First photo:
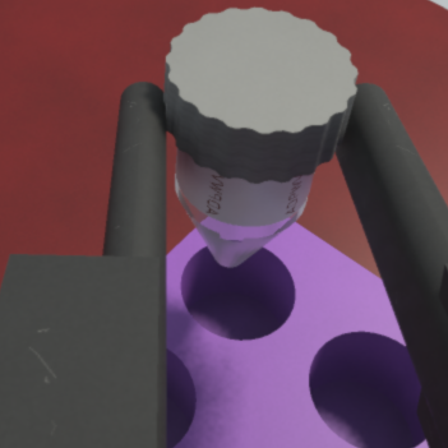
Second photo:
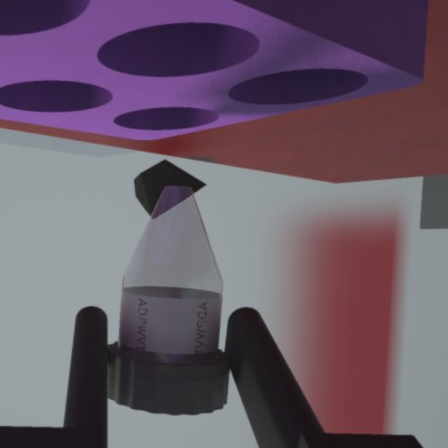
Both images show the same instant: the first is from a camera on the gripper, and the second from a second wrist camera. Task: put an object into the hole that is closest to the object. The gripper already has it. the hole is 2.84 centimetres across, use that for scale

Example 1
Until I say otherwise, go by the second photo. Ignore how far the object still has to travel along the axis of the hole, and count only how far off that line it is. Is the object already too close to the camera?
Yes
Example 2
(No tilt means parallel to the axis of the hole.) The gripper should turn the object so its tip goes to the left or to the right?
So the tip goes to the left.
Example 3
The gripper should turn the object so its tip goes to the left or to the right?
So the tip goes to the left.
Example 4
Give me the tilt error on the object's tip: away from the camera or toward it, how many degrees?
Toward the camera, 2°
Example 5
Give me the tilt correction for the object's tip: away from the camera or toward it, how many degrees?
Away from the camera, 2°
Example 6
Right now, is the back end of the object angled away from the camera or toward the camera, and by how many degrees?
Away from the camera, 2 degrees
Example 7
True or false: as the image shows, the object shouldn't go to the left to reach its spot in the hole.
False
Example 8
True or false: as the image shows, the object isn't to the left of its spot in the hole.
True
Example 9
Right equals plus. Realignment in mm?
-3.7 mm
